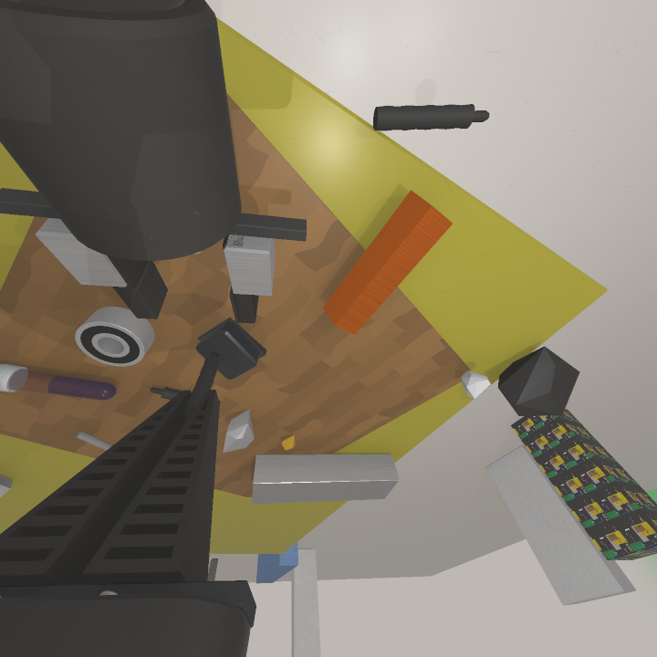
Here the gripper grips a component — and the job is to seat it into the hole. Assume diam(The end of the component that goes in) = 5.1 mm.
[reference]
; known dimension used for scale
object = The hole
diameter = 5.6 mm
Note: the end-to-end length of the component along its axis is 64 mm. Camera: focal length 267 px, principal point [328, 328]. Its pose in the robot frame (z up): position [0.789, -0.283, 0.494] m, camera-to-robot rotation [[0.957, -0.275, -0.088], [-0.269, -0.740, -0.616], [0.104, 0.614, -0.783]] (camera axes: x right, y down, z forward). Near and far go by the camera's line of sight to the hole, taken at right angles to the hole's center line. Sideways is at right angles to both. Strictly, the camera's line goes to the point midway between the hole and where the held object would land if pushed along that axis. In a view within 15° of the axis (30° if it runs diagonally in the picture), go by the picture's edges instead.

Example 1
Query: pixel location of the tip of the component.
[214, 354]

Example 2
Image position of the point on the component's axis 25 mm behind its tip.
[207, 373]

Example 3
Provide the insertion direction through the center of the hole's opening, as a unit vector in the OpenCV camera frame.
[-0.01, -0.50, 0.87]

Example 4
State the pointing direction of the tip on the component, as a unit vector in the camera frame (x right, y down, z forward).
[-0.17, -0.47, 0.87]

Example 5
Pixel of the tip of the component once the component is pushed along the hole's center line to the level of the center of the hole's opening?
[215, 353]

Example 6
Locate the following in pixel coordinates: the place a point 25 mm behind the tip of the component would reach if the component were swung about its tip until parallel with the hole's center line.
[202, 374]

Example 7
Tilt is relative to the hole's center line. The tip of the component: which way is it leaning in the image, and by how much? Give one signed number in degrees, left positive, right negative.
6°

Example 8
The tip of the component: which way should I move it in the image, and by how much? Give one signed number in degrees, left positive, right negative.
-6°

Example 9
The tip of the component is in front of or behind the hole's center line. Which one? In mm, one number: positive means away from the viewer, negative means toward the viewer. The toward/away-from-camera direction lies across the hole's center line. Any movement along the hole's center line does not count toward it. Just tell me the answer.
-2

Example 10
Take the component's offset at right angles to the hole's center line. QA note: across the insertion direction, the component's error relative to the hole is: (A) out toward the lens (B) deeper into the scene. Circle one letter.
A

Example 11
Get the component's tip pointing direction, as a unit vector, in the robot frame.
[-0.11, -0.14, -0.98]

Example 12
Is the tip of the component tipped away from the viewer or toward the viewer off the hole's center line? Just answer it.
Away

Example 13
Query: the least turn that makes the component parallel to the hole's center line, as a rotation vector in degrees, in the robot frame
[-1, -9, 1]

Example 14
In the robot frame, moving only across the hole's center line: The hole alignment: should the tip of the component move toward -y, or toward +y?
-y
